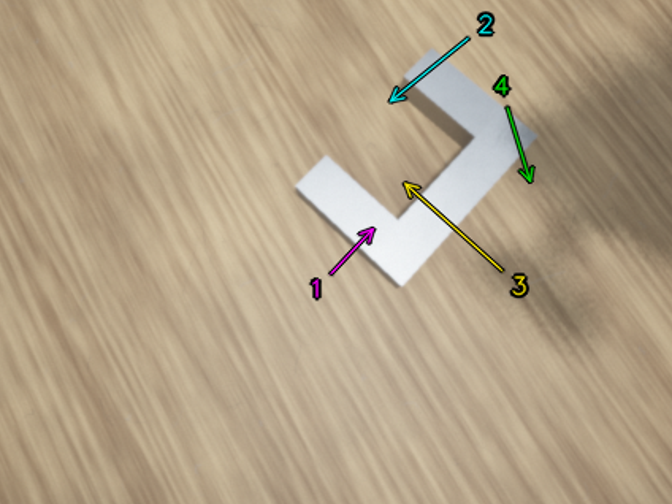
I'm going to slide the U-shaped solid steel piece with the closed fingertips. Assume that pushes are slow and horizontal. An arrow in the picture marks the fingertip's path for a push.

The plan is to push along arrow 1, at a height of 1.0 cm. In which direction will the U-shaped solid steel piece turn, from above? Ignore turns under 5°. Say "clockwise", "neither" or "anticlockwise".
neither
